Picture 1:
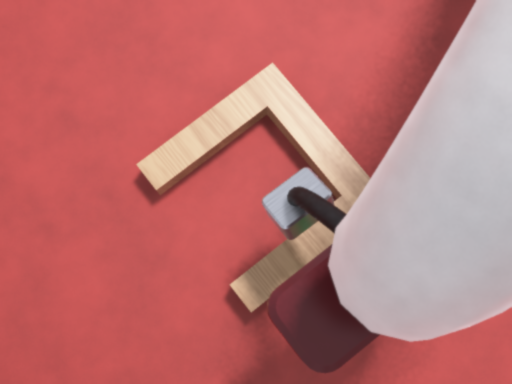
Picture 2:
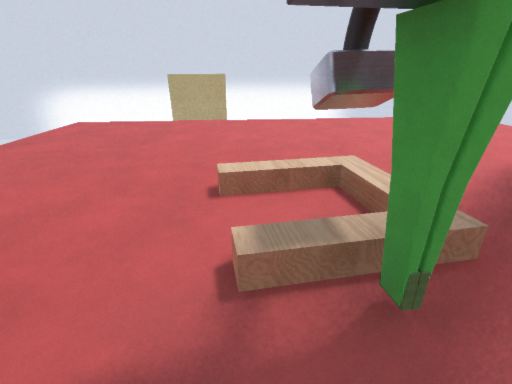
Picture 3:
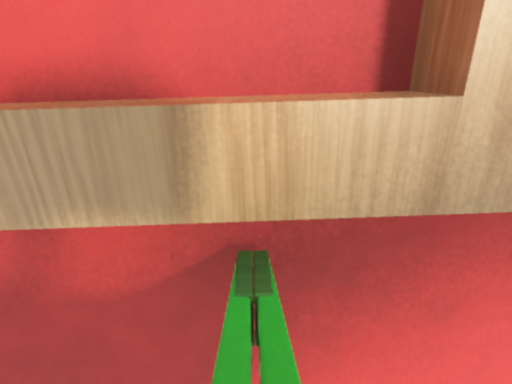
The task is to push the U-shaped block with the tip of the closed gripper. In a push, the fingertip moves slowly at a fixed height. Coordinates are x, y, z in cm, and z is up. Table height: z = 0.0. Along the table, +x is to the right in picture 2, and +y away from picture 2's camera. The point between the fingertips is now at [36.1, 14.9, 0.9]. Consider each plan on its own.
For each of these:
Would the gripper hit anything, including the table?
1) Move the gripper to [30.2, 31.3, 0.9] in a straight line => Yes
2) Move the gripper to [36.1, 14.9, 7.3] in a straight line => No
